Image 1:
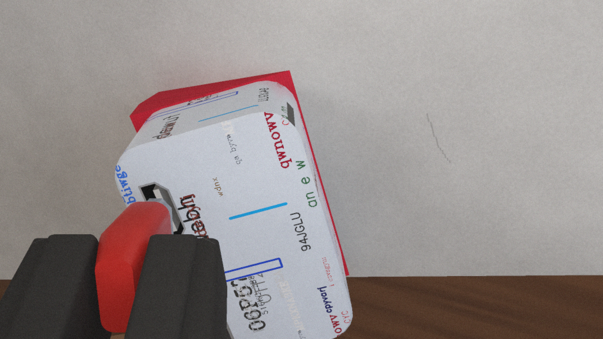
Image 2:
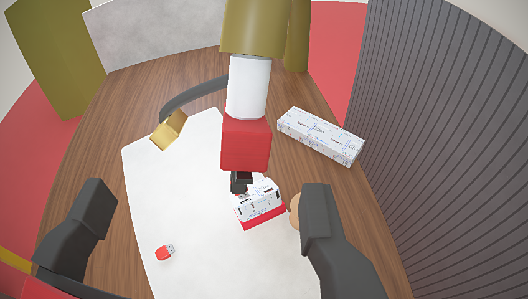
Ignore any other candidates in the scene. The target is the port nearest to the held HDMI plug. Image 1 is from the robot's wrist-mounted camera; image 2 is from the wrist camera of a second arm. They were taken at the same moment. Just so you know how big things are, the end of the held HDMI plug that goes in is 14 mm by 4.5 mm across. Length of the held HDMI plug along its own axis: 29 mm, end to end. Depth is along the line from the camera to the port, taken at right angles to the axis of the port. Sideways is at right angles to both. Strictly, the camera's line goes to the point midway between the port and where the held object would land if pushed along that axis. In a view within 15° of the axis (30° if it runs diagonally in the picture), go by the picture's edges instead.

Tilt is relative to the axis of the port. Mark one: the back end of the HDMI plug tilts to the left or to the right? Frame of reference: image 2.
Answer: left

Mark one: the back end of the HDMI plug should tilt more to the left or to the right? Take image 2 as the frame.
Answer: right

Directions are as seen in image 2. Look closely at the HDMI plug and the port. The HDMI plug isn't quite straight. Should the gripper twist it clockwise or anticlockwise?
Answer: anticlockwise

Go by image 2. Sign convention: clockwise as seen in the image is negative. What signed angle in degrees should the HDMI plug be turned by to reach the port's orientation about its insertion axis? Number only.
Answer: 15.7

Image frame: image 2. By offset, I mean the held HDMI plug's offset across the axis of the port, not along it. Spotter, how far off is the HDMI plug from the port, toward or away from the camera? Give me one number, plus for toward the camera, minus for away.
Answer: -1 mm

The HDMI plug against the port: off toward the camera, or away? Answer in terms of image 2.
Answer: away

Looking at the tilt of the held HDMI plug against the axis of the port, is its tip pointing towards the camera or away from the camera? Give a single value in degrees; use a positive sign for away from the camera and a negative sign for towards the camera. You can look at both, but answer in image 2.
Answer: 1.0
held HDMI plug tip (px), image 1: (162, 229)
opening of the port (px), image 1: (164, 212)
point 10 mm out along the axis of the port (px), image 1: (154, 236)
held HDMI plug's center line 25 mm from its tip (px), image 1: (124, 285)
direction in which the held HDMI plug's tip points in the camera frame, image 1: [0.00, -0.27, 0.96]
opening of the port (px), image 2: (245, 200)
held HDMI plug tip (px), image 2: (244, 196)
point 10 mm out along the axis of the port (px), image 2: (243, 194)
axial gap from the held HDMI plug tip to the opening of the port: 0.006 m
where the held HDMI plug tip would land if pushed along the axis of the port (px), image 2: (245, 200)
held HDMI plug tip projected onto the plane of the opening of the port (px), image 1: (168, 215)
